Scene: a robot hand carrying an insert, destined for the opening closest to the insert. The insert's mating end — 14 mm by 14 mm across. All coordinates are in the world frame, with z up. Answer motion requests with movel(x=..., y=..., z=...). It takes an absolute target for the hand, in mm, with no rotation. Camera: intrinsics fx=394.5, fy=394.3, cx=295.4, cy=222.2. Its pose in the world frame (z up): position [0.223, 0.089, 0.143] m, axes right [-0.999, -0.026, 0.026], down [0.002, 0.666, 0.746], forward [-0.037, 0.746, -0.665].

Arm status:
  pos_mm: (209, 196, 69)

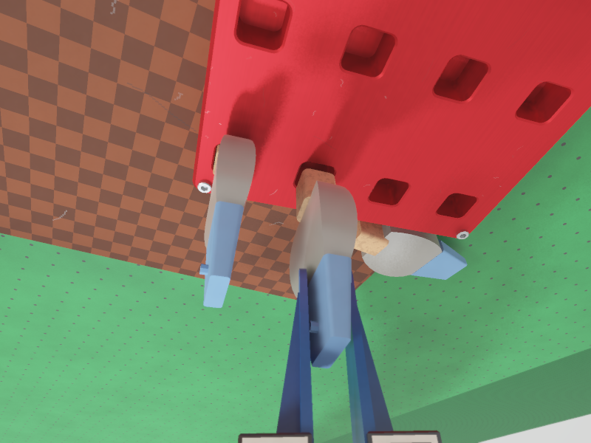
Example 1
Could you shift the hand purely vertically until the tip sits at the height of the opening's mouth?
movel(x=209, y=196, z=66)
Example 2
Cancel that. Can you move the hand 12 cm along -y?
movel(x=209, y=76, z=69)
